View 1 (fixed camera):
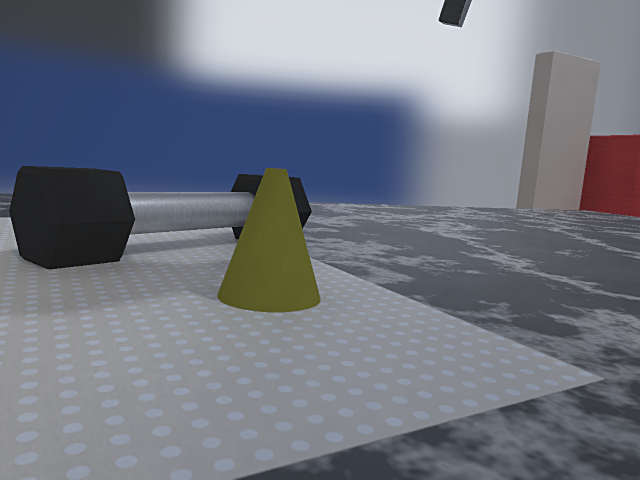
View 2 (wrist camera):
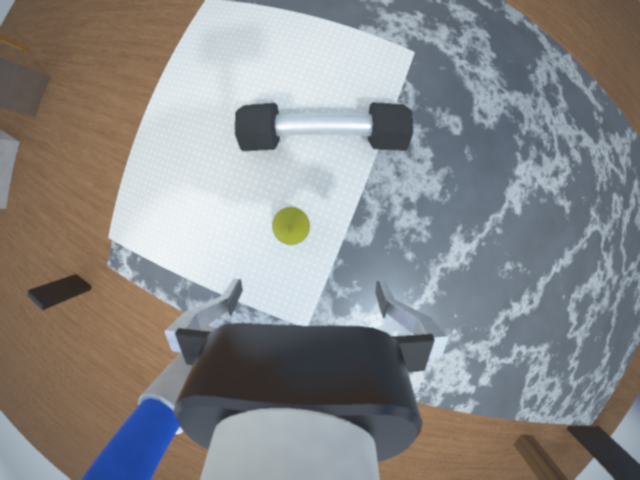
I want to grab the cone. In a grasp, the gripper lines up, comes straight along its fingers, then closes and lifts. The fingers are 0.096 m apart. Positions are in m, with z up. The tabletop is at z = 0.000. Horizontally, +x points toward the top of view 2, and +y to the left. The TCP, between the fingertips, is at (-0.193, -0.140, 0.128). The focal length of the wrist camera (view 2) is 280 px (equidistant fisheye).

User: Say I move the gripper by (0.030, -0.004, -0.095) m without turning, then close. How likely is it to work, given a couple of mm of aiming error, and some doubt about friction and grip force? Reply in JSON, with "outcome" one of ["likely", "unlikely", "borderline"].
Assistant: {"outcome": "likely"}
